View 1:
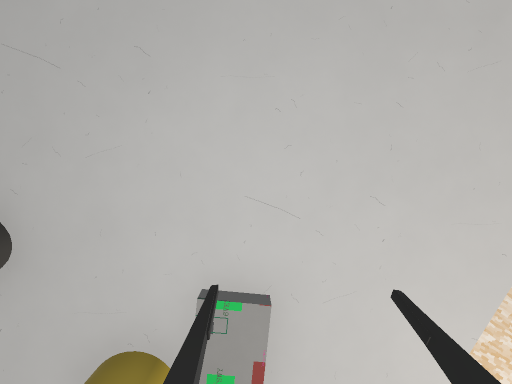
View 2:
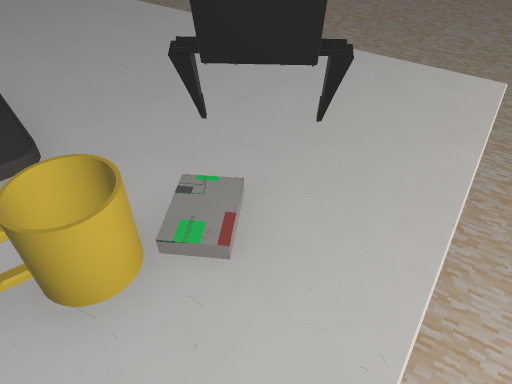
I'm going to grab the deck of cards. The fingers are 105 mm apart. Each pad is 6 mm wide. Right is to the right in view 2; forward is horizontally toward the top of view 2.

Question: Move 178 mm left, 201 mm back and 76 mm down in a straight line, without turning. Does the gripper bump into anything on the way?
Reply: Yes
